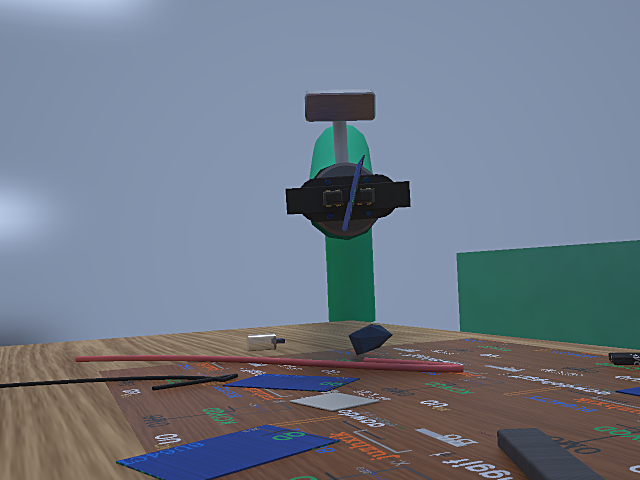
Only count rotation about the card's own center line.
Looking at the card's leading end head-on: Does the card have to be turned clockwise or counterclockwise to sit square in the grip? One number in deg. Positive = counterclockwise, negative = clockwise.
16

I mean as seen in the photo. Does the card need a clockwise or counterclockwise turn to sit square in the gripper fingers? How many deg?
counterclockwise, 16 deg
